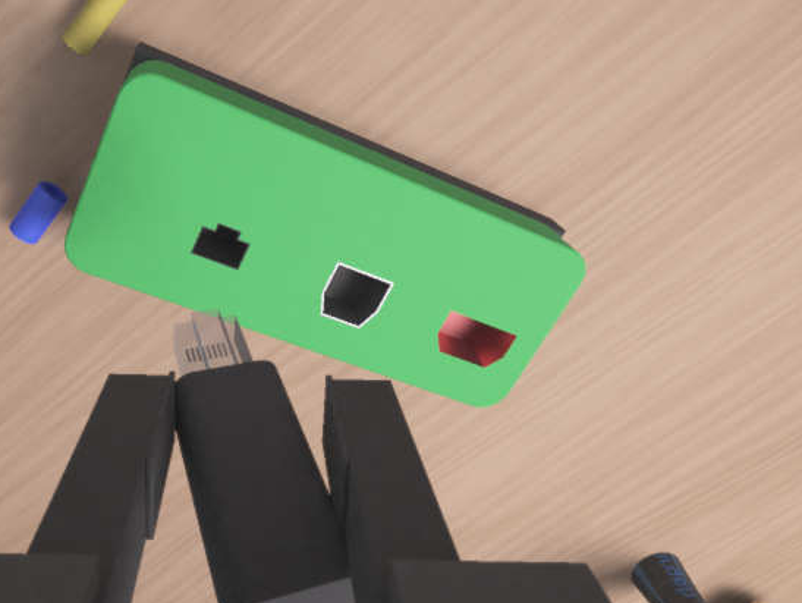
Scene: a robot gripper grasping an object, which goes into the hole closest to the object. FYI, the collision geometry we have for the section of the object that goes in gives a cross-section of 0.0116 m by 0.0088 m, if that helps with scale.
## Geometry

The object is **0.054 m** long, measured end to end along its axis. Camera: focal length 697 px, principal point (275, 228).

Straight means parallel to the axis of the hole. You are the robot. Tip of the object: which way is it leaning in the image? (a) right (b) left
b
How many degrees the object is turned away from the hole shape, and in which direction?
22° counterclockwise
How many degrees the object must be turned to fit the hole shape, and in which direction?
22° clockwise
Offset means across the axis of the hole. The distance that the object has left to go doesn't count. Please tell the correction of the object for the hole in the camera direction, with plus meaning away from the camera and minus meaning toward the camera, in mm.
+4.2 mm
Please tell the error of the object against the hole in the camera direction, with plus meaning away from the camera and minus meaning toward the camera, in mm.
-4.2 mm
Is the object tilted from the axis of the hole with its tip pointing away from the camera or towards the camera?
Towards
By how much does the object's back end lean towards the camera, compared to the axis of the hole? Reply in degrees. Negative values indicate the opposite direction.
-13
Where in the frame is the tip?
(204, 331)
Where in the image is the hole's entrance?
(220, 248)
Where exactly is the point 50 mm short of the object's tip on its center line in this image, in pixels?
(288, 589)
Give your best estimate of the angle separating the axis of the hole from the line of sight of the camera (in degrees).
24°
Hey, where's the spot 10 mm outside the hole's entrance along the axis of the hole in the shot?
(221, 265)
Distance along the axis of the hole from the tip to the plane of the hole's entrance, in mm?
47.0 mm
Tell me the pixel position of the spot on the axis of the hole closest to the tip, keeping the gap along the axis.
(223, 350)
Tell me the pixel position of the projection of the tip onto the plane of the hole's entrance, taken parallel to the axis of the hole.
(205, 233)
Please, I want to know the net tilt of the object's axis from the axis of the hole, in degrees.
18°
